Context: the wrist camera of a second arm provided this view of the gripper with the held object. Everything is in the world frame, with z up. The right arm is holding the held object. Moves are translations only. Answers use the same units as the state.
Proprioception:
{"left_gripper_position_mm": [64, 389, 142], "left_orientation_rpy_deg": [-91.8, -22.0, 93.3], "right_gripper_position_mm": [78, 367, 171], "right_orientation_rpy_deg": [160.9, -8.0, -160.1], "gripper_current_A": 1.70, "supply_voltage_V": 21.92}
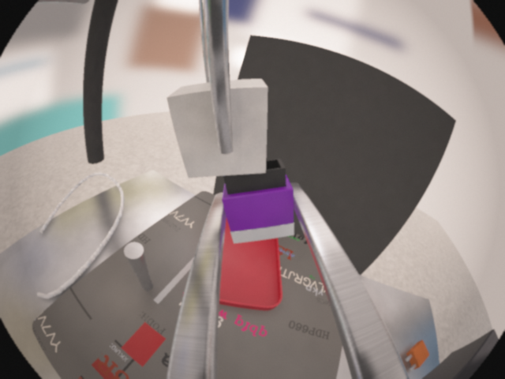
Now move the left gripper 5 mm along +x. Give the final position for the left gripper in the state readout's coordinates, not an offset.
[69, 389, 142]

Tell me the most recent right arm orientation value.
[160.9, -8.0, -160.1]
